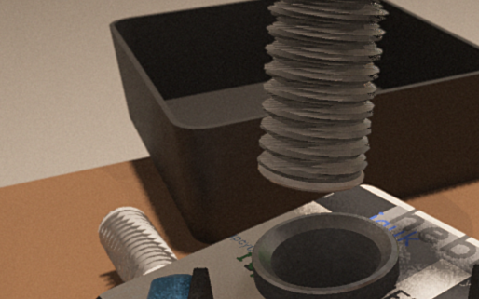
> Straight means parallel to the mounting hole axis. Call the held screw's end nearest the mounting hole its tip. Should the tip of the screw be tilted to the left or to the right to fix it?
The tip should be tilted to the right.
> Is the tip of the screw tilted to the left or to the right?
The tip is tilted to the left.
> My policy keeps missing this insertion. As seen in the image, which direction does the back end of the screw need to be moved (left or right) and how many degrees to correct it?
Left, 10 degrees
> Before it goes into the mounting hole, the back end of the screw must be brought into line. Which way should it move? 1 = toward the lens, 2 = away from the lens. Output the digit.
1
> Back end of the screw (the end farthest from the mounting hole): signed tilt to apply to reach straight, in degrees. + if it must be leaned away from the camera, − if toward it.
-8°
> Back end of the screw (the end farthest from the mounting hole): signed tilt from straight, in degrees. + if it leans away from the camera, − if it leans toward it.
8°
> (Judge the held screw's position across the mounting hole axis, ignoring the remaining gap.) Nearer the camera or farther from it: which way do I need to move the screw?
Nearer the camera.
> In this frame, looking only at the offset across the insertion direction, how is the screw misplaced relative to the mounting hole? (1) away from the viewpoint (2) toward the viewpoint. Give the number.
1
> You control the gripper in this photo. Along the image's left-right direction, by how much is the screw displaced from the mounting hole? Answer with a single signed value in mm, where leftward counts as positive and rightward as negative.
+2 mm
